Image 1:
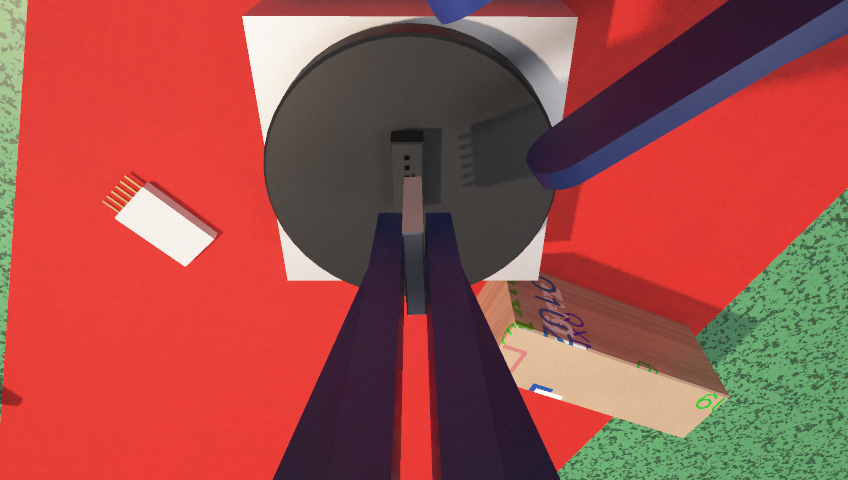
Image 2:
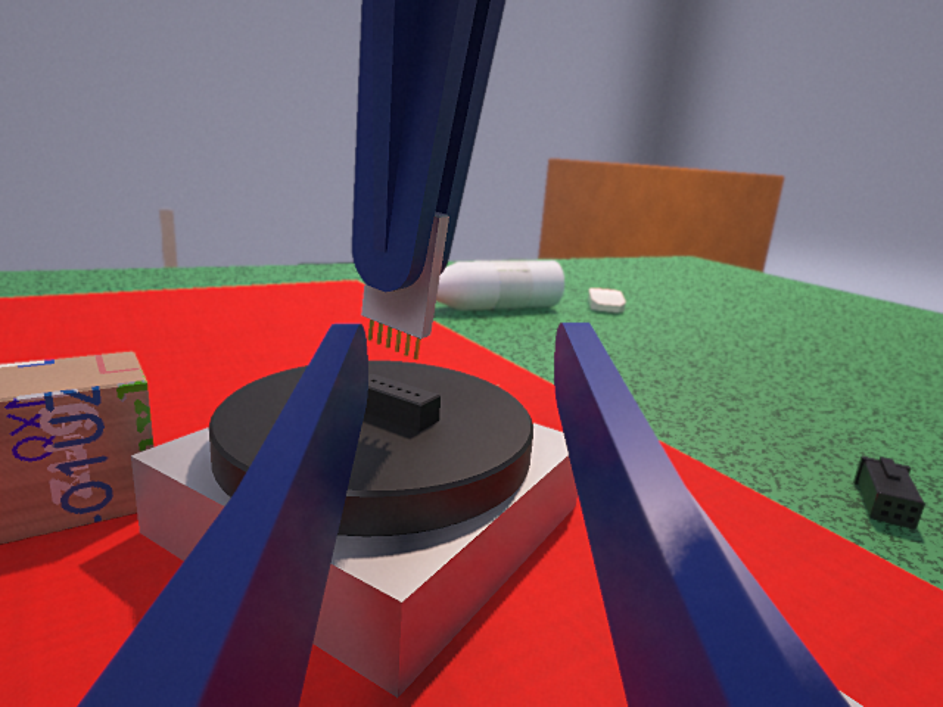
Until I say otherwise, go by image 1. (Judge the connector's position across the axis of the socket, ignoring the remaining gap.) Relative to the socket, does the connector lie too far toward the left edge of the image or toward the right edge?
It lies too far toward the right edge.
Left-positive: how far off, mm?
-2 mm
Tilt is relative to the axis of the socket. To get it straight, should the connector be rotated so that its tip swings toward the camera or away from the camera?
Toward the camera
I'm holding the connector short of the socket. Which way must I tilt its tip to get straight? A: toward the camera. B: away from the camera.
A
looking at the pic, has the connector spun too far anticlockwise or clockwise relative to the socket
anticlockwise
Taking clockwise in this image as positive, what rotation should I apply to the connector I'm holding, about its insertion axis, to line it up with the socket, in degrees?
+2°
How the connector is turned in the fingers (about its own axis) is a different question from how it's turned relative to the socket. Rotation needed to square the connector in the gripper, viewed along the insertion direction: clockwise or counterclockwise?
Clockwise
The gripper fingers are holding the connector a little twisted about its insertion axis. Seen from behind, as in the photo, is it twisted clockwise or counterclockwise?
Counterclockwise
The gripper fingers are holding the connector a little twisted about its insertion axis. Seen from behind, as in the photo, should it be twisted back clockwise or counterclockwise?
Clockwise
